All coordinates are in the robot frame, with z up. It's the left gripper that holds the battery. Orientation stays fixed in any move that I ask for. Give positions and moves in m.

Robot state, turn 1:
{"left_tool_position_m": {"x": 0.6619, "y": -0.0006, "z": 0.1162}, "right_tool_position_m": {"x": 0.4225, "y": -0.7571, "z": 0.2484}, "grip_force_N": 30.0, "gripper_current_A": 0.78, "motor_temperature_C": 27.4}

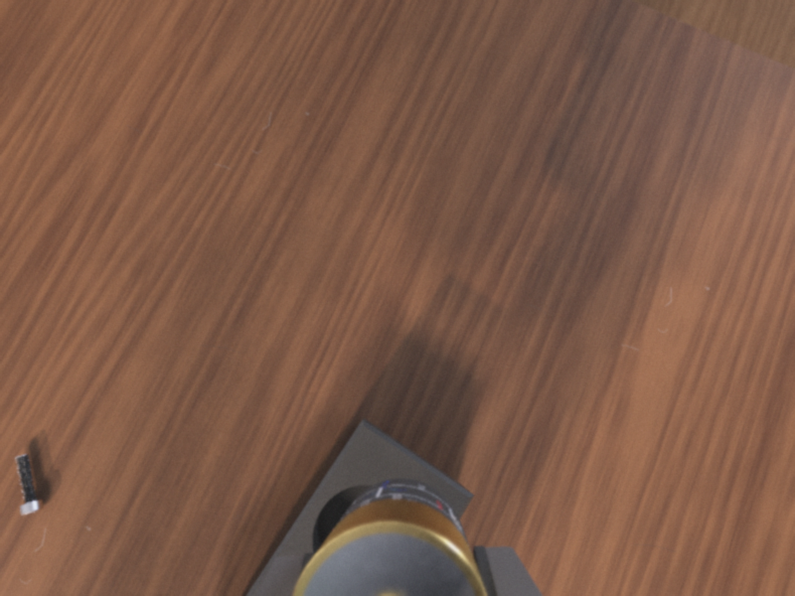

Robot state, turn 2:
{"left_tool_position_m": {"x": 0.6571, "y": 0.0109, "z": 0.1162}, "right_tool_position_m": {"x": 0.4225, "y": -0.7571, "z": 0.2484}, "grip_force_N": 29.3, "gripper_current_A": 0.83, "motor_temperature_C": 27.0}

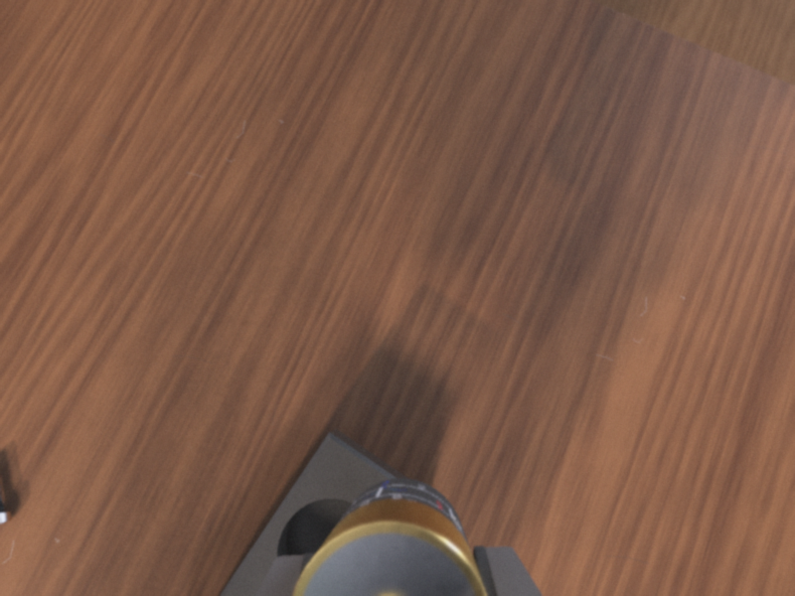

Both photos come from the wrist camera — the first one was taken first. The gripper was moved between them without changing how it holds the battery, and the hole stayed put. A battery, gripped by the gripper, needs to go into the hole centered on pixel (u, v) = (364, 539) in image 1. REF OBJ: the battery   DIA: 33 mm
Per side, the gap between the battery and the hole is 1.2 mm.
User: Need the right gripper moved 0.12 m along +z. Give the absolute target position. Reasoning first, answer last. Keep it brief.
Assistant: Now at {"x": 0.4225, "y": -0.7571, "z": 0.2484}
Move by {"x": 0.0000, "y": 0.0000, "z": 0.1200}
x: 0.4225 + 0.0000 = 0.4225
y: -0.7571 + 0.0000 = -0.7571
z: 0.2484 + 0.1200 = 0.3684
=> {"x": 0.4225, "y": -0.7571, "z": 0.3684}
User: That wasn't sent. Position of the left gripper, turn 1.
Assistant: {"x": 0.6619, "y": -0.0006, "z": 0.1162}
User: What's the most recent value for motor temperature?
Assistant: 27.0 C
